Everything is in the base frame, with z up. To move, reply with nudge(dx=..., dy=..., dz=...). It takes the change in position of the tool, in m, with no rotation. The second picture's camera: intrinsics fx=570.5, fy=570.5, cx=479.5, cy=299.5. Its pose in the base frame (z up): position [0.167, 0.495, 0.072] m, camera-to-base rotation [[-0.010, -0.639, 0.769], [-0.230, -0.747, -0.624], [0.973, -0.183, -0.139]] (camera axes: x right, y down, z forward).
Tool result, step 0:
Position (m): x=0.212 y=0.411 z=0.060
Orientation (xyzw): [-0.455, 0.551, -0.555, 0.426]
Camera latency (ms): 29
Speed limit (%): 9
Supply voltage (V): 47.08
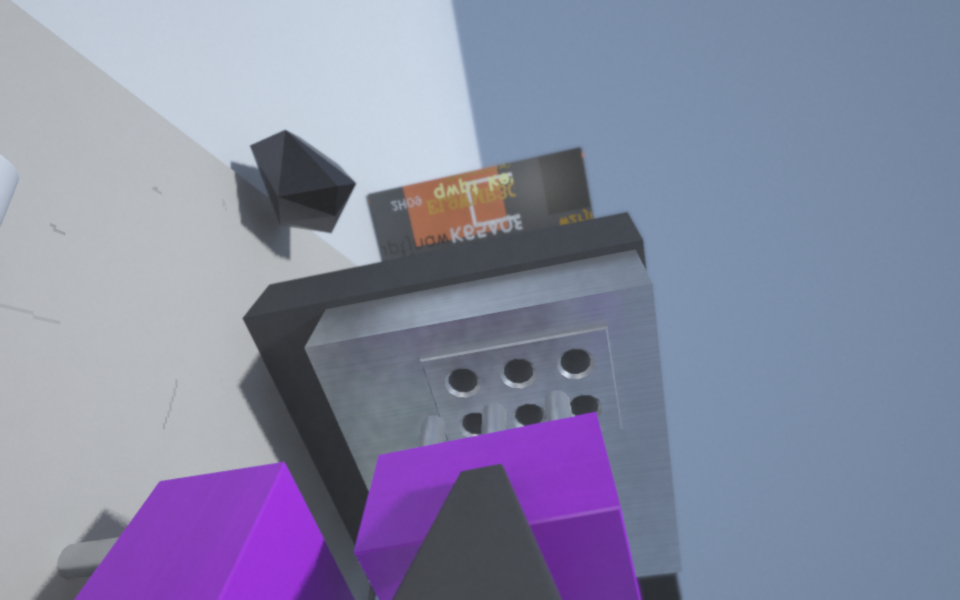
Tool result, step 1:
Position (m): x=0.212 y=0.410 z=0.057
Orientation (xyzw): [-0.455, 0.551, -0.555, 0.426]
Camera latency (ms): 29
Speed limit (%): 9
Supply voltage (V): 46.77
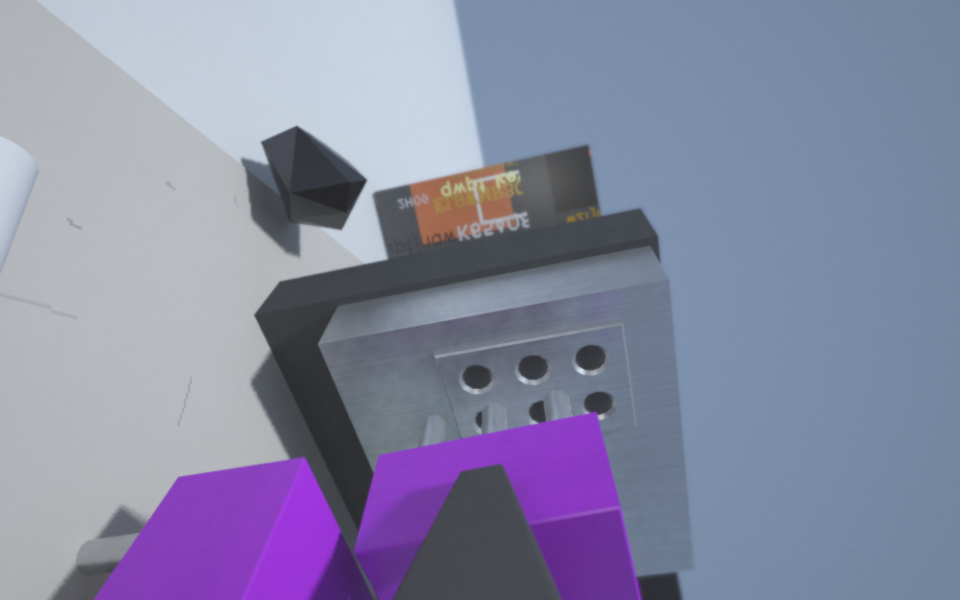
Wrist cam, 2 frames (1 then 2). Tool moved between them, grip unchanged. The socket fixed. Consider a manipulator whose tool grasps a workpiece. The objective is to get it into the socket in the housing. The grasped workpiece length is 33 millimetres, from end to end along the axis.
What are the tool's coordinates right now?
x=0.212 y=0.410 z=0.057
